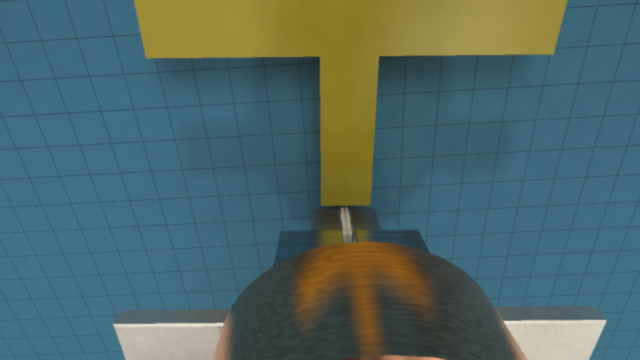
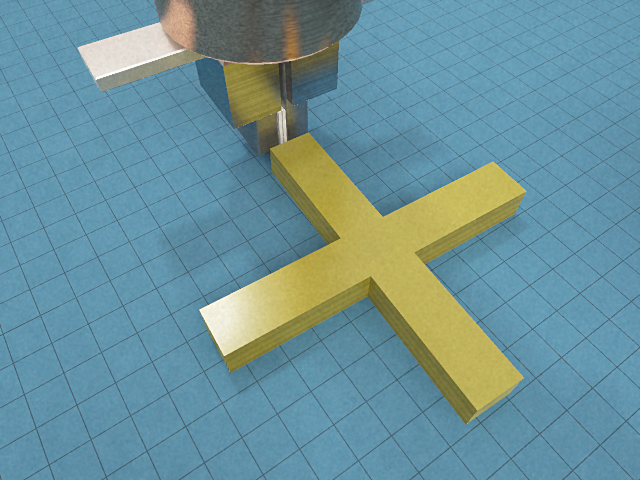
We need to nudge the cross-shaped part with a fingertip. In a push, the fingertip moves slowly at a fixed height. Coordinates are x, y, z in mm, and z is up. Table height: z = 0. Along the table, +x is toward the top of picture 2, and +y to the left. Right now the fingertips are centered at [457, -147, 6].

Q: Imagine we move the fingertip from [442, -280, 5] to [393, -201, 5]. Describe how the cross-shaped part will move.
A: It slides along with almost no turn.
